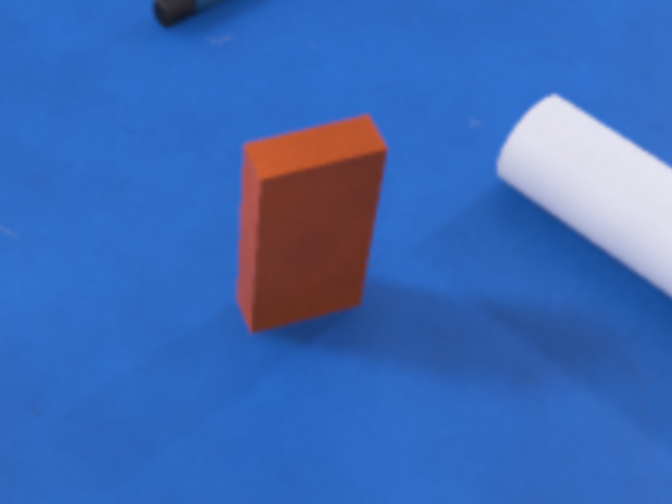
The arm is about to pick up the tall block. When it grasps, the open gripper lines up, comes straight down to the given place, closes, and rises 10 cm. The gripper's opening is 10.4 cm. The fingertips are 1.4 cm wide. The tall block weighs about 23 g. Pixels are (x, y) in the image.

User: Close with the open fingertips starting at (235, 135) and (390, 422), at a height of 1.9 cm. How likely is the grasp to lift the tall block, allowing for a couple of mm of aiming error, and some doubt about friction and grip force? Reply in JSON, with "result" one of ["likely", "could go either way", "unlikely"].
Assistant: {"result": "likely"}
